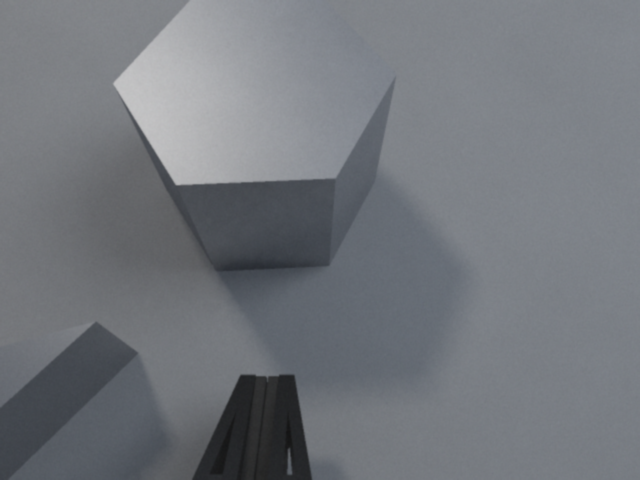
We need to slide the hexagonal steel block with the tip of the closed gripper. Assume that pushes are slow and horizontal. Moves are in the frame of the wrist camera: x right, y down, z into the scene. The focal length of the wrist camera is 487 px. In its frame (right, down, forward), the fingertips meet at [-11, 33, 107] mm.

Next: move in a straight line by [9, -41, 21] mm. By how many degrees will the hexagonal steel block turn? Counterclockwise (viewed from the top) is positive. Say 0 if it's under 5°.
8
